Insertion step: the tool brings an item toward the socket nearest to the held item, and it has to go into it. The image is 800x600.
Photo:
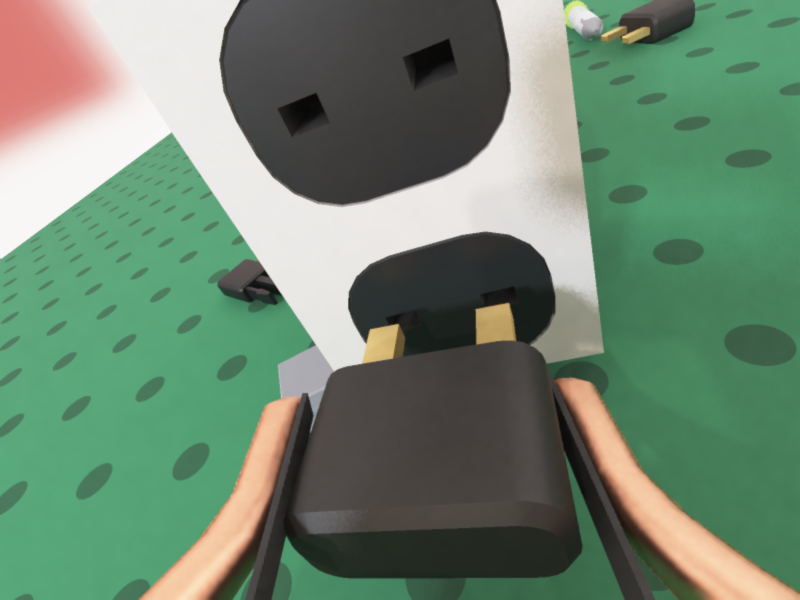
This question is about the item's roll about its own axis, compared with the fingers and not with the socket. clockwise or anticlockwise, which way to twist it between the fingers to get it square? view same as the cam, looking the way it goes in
clockwise
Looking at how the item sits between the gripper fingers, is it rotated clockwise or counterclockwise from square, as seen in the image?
Counterclockwise
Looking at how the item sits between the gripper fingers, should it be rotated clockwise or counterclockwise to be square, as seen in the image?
Clockwise
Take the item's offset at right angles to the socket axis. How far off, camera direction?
5.0 mm too close to the camera.
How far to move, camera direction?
5.0 mm away from the camera.
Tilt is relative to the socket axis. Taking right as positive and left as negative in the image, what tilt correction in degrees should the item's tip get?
-3°
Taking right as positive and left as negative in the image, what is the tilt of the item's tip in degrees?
3°
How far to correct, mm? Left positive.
-2.4 mm
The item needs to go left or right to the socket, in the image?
Right
